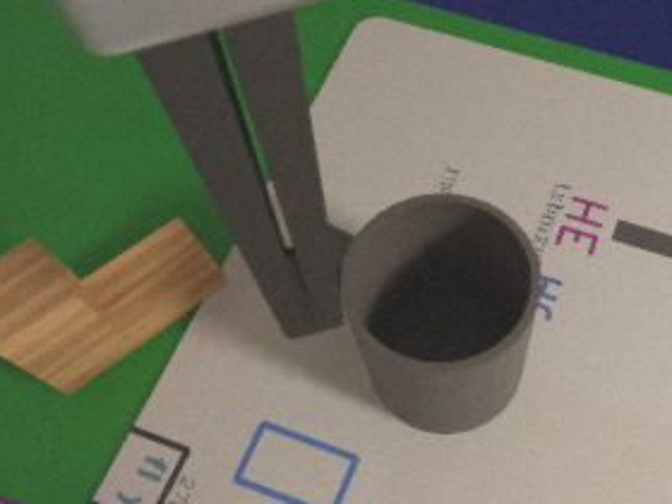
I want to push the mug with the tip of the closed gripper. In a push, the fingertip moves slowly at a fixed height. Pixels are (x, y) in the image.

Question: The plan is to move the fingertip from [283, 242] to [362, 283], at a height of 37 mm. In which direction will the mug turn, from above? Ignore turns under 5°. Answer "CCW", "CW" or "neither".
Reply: neither
